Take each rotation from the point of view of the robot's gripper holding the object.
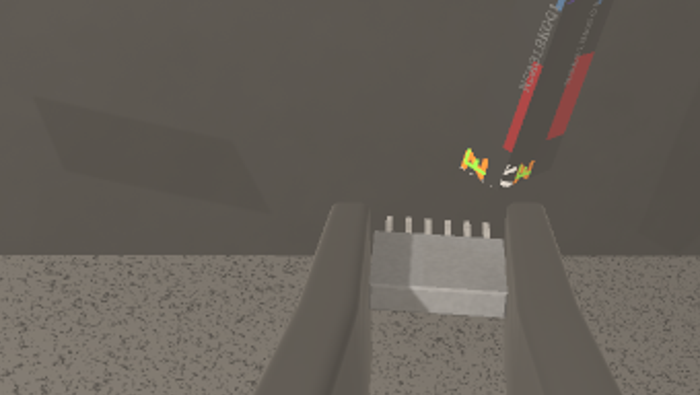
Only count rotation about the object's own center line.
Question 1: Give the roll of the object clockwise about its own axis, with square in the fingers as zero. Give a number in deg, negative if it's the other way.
4
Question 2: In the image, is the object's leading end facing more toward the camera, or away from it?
Away
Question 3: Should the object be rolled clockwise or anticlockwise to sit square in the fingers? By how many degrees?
Anticlockwise, 4°
